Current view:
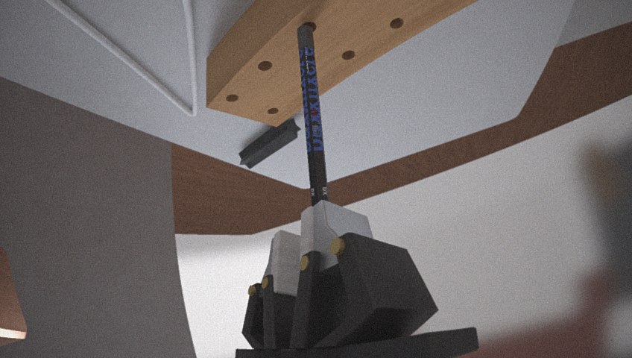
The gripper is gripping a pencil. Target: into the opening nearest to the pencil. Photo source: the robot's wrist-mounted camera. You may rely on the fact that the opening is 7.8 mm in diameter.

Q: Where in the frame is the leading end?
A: [304, 28]

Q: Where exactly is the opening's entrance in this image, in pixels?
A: [308, 27]

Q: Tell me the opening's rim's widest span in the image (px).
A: 16 px

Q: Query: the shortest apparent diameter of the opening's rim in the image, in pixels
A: 12 px

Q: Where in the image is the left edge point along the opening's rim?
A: [300, 30]

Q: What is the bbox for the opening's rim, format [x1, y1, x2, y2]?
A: [300, 21, 316, 33]

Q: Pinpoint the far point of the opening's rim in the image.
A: [310, 33]

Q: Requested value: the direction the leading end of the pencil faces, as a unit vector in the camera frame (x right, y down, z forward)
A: [-0.09, -0.99, 0.12]

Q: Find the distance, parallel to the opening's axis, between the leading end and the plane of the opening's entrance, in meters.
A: 0.0019 m

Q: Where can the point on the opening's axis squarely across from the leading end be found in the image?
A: [309, 30]

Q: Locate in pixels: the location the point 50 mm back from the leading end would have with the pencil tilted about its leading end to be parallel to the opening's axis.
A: [329, 117]

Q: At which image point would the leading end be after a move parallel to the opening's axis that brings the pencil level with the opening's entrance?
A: [303, 25]

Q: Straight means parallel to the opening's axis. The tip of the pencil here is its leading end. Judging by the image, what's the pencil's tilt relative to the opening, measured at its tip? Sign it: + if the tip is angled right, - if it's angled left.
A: 8°

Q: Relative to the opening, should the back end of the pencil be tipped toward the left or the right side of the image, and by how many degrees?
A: Toward the right side, 8 degrees

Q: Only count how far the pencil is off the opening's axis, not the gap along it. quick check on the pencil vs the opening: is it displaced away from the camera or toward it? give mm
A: toward the camera, 2.1 mm

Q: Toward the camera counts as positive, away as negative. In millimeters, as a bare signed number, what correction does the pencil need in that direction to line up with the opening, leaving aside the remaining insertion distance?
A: -2.1

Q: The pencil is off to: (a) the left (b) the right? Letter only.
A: a

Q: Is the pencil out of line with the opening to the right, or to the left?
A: left

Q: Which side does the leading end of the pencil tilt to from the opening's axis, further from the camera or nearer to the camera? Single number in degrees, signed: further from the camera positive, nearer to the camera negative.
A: -9

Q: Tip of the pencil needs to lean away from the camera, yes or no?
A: Yes
